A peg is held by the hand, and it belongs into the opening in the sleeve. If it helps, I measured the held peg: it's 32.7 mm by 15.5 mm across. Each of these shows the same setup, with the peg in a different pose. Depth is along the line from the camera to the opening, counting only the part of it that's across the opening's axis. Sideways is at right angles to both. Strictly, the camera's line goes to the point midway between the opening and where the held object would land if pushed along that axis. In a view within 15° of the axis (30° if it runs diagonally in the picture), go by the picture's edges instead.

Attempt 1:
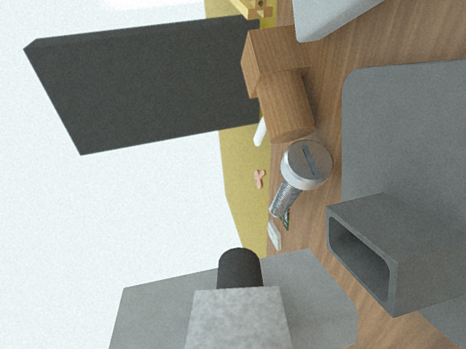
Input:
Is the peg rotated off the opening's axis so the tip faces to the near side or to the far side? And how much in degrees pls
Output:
Far side, 2 degrees

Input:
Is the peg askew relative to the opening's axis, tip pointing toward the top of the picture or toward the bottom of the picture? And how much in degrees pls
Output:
Down, 2 degrees
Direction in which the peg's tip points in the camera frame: [0.97, -0.15, 0.17]

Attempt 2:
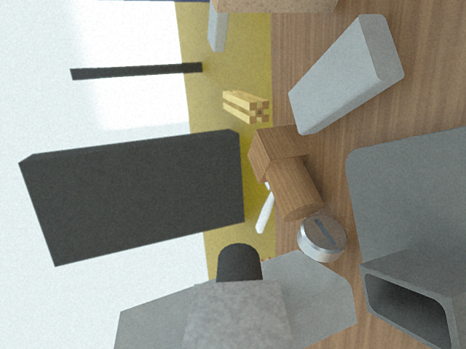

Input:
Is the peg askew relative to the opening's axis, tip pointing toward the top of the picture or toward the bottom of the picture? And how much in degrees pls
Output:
Up, 3 degrees
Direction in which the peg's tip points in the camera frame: [0.93, -0.22, 0.28]

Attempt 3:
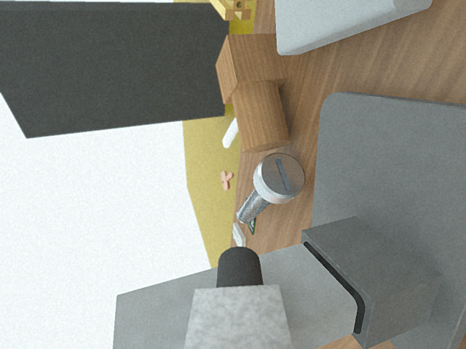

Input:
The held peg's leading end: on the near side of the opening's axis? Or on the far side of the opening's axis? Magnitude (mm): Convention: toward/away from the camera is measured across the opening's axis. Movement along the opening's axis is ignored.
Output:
0 mm

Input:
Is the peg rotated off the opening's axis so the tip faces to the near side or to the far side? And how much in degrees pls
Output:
0 degrees

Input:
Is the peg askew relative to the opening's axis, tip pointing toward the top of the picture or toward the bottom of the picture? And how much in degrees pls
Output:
0 degrees
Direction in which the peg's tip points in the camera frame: [0.94, -0.17, 0.28]

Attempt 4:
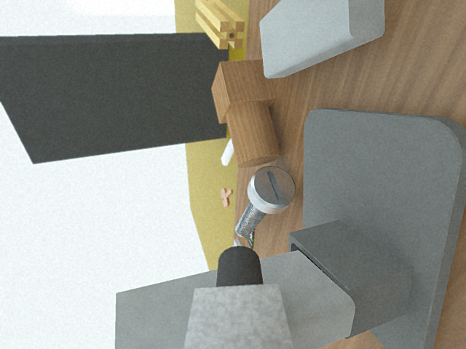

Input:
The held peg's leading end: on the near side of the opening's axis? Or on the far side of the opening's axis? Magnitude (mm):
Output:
Near side, 5 mm

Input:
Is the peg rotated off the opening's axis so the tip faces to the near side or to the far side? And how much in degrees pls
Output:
Far side, 6 degrees

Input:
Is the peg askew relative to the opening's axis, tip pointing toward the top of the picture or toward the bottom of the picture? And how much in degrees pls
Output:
Down, 1 degree
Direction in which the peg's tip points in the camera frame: [0.93, -0.09, 0.36]

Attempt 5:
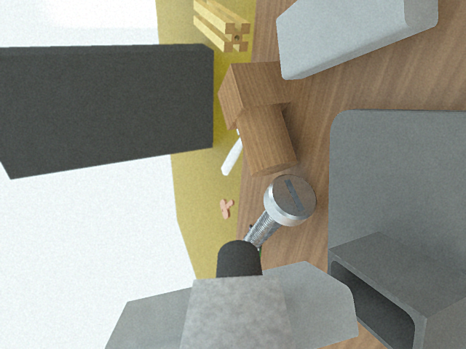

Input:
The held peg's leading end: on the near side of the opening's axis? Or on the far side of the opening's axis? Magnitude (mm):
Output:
Far side, 3 mm

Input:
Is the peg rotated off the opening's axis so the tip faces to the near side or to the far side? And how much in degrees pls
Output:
Near side, 6 degrees

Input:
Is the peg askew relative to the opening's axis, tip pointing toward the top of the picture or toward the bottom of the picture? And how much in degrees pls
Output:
Down, 7 degrees
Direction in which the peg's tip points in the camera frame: [0.97, -0.15, 0.19]

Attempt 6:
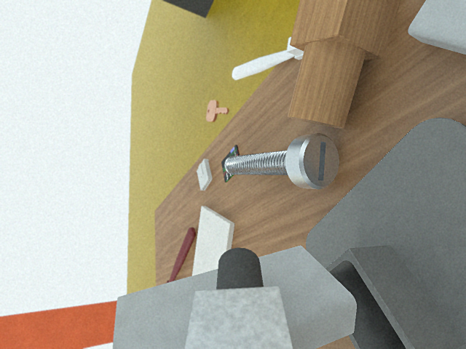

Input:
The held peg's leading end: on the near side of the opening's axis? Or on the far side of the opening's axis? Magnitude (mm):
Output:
Far side, 2 mm

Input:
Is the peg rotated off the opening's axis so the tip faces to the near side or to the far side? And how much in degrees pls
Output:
Near side, 19 degrees

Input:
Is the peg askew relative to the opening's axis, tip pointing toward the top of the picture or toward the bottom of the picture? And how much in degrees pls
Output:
Up, 6 degrees
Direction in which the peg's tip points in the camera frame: [0.94, -0.17, 0.28]

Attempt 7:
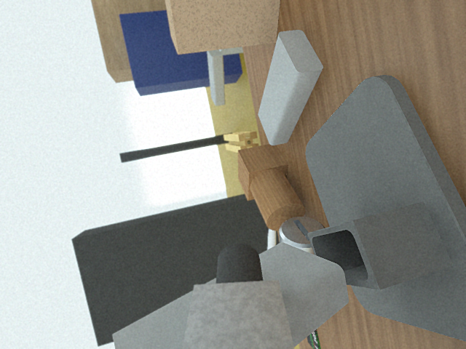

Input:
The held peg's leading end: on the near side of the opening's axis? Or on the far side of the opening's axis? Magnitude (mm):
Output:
Far side, 6 mm

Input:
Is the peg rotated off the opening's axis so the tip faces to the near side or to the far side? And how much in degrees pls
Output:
Far side, 14 degrees

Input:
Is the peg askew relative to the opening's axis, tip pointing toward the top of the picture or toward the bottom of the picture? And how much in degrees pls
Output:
Up, 12 degrees
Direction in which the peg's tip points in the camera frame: [0.83, -0.29, 0.48]

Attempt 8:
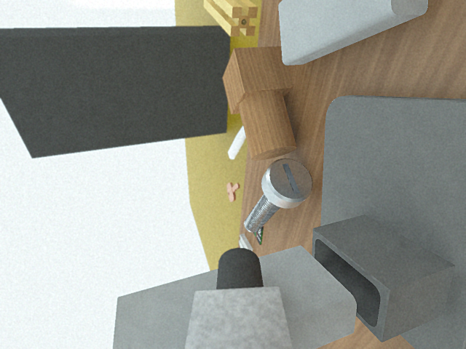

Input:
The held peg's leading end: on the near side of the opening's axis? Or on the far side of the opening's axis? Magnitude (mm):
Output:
0 mm

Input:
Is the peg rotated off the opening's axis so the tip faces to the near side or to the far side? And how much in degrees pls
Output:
0 degrees

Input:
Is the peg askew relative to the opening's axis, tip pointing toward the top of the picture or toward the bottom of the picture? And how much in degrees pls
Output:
0 degrees
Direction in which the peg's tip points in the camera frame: [0.94, -0.17, 0.28]
